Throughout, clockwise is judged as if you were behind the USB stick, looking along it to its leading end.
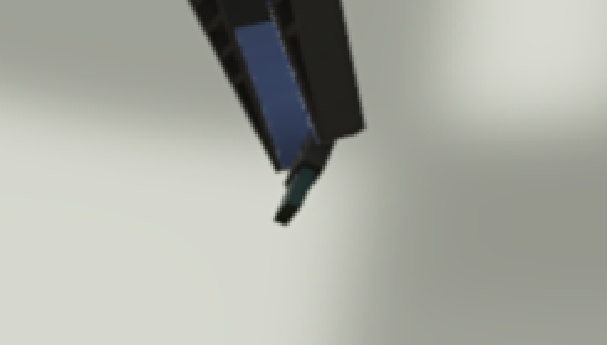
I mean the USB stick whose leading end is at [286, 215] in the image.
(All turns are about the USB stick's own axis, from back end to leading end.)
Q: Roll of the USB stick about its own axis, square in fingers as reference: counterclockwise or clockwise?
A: clockwise
